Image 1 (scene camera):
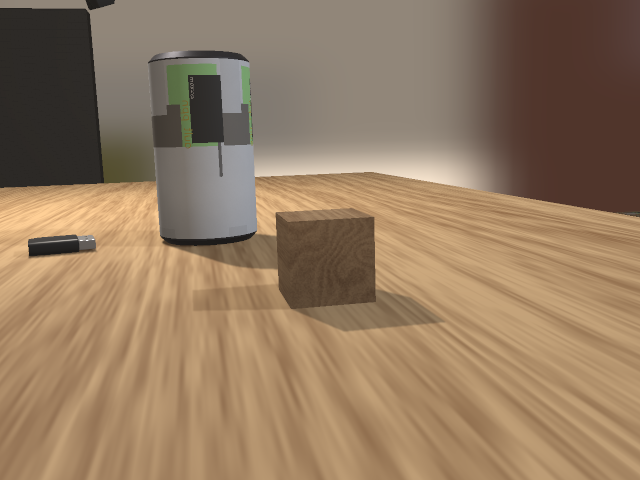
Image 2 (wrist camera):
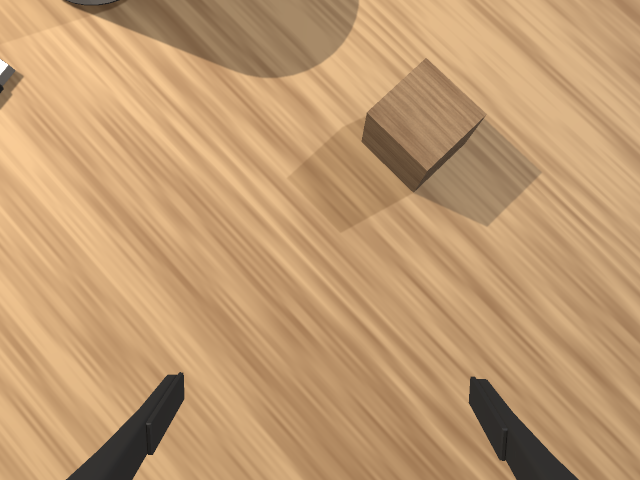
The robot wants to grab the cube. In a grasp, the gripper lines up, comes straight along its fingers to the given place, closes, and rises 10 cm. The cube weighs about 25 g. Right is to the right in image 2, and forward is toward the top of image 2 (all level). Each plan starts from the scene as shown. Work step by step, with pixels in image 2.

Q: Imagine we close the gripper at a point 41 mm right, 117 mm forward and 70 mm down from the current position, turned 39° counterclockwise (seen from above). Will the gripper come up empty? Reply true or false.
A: Open fingertips: (357, 133) and (489, 33)
Their height above the table: 33 mm
Way in: clear.
The fingers overlap it by 3 mm from their tips.
Width at the pads: 34 mm
Once gripped, the pads press on it head-on.
Weight: about 25 g
Center of mass: (419, 129)
The pads can hold that.
Answer: false

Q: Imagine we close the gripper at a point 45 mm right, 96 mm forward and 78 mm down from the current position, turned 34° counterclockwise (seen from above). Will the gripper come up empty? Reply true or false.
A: Open fingertips: (361, 181) and (500, 92)
Their height above the table: 26 mm
Way in: clear.
The fingers overlap it by 11 mm from their tips.
Width at the pads: 36 mm
Once gripped, the pads press on it about 10° from head-on.
Weight: about 25 g
Center of mass: (419, 129)
The pads can hold that.
Answer: false

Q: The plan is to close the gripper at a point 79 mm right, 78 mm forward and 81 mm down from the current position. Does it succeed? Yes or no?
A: Open fingertips: (426, 176) and (596, 178)
Their height above the table: 22 mm
Way in: a finger hits the cube at (427, 170).
Answer: No

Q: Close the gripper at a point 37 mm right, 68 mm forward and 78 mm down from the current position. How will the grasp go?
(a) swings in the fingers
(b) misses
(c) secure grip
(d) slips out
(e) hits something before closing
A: Open fingertips: (329, 199) and (501, 201)
Their height above the table: 25 mm
Way in: clear.
Between the pads: nothing. They close 7 mm to the side of it.
Answer: b

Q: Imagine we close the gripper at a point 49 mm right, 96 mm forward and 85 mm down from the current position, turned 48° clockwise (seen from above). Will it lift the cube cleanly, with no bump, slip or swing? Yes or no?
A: Open fingertips: (383, 83) and (495, 201)
Their height above the table: 19 mm
Way in: clear.
The fingers overlap it by 18 mm from their tips.
Width at the pads: 34 mm
Once gripped, the pads press on it head-on.
Weight: about 25 g
Center of mass: (419, 129)
The pads can hold that.
Answer: Yes
